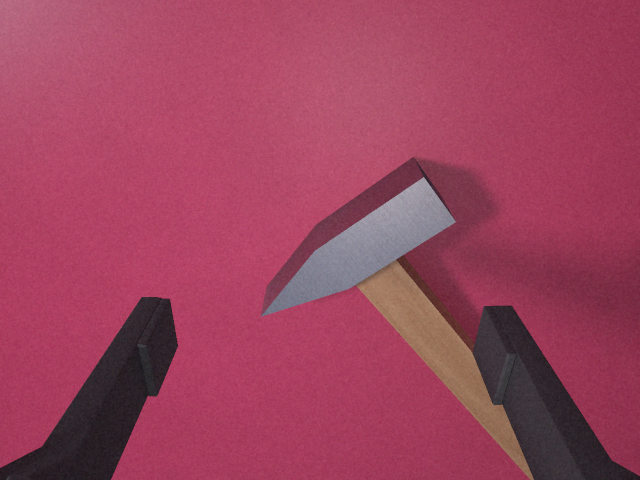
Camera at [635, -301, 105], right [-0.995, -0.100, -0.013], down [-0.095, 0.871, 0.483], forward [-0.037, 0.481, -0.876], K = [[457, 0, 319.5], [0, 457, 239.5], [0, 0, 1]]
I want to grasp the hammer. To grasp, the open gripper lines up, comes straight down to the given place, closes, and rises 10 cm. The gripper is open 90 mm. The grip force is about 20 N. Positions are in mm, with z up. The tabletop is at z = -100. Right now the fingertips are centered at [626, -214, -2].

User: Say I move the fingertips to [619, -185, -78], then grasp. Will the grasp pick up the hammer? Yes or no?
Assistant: Yes

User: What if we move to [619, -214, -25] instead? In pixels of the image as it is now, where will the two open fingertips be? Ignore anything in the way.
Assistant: [214, 280] and [477, 286]

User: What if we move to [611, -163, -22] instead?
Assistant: [236, 395] and [466, 401]

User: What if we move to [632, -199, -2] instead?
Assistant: [156, 356] and [444, 363]

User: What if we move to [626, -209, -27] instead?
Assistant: [196, 287] and [453, 293]

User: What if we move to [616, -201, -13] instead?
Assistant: [216, 331] and [485, 338]
